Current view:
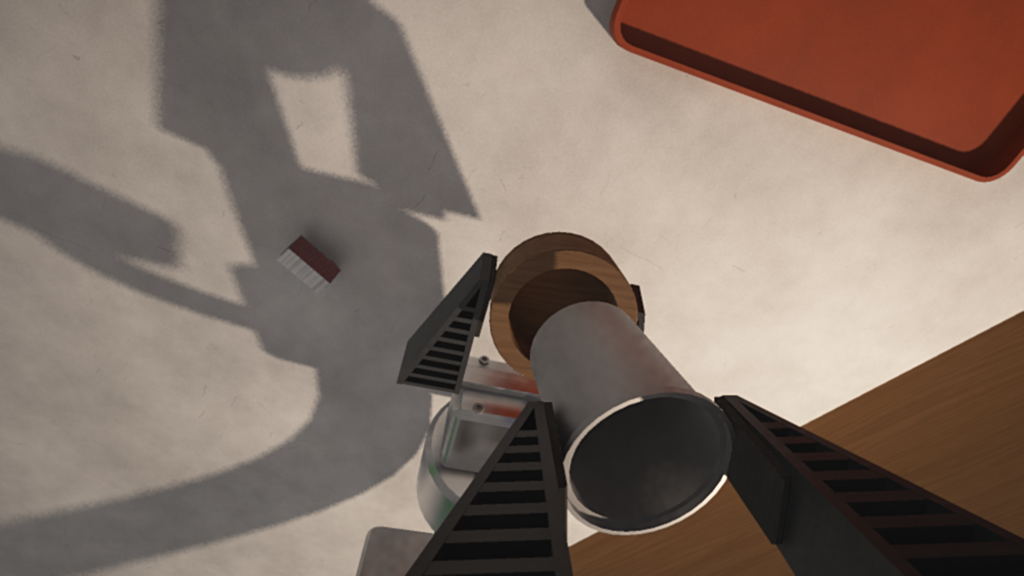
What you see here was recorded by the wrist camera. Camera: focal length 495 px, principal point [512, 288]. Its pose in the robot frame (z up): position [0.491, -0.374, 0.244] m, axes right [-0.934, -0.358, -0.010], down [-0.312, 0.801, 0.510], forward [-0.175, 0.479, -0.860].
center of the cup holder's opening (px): [563, 321]
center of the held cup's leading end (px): [585, 351]
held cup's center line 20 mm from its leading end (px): [607, 391]
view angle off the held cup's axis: 36°
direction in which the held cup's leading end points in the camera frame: [-0.15, -0.41, 0.90]
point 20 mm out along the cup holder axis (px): [571, 349]
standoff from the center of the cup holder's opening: 17.7 mm

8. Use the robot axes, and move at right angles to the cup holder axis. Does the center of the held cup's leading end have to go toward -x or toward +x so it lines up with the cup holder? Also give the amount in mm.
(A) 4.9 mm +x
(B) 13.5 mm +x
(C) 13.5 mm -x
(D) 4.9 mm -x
A

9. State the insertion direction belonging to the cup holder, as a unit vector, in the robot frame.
[-0.04, 0.17, -0.98]

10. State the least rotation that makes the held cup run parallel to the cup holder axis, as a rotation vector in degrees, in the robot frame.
[1, 9, 1]

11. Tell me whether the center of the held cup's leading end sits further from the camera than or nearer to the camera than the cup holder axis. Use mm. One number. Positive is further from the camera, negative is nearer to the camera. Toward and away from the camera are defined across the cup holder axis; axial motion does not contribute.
3.3

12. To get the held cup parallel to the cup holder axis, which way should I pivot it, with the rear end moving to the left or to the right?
left

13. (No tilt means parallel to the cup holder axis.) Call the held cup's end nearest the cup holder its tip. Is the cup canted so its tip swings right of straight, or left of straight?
Left

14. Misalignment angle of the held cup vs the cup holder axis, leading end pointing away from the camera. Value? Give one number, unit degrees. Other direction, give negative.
-6

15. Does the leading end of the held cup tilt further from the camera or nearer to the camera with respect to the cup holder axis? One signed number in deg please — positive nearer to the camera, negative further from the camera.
6
